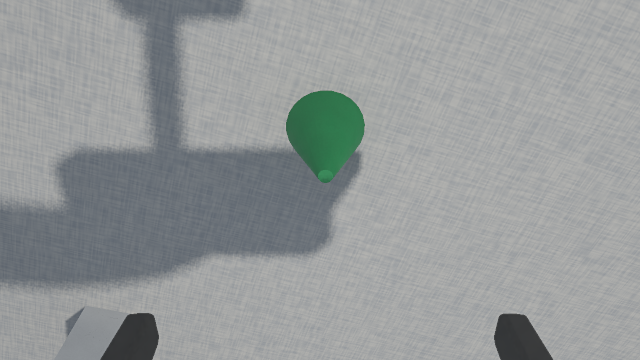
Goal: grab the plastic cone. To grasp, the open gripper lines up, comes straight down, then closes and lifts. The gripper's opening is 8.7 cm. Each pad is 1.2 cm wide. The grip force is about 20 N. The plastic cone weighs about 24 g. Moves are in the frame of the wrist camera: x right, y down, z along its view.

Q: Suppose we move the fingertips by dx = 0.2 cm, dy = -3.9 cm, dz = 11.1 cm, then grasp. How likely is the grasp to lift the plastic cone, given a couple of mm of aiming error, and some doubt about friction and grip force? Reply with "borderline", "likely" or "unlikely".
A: unlikely

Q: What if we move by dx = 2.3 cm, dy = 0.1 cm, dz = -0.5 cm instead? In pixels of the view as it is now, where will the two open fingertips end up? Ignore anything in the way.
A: (243, 335) and (598, 336)

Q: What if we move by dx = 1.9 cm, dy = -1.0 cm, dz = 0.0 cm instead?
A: (231, 287) and (571, 287)

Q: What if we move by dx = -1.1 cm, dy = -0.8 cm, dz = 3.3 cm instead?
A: (155, 271) and (423, 271)

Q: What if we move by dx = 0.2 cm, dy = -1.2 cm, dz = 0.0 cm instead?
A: (164, 280) and (503, 280)

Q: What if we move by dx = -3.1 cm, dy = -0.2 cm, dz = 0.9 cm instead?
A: (54, 311) and (370, 311)

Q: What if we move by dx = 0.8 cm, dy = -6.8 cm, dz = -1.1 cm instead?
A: (176, 52) and (548, 50)

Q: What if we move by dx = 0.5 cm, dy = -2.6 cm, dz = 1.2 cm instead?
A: (187, 223) and (498, 223)
